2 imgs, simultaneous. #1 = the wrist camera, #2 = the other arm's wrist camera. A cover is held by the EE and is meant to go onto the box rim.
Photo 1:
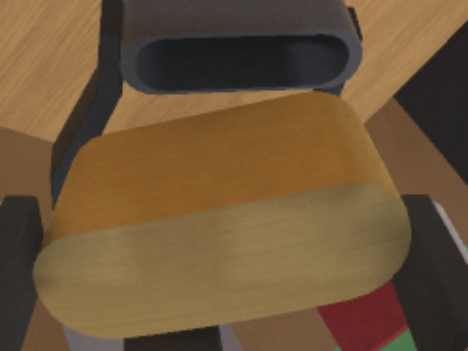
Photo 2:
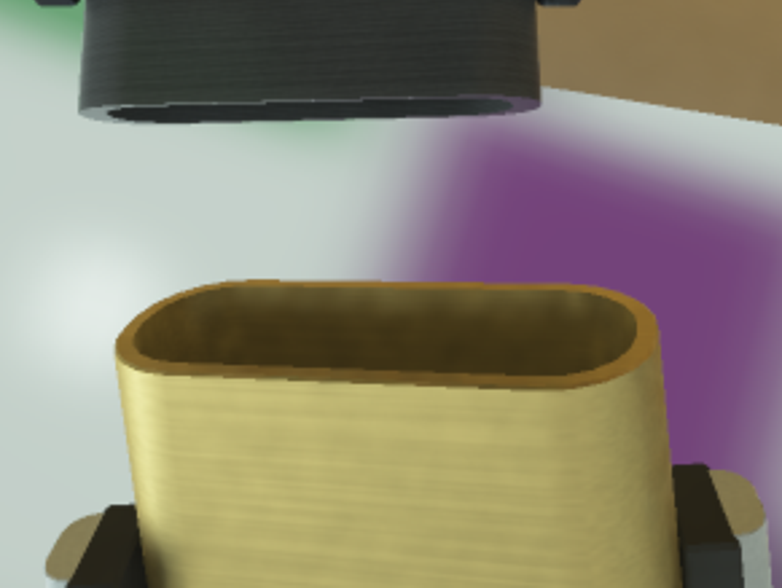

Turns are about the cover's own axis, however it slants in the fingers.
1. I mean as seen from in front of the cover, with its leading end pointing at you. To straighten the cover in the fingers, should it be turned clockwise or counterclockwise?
counterclockwise

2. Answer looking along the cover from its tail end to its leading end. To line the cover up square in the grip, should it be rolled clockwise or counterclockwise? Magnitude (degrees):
clockwise, 13.1°

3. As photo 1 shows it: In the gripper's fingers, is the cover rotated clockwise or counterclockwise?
counterclockwise
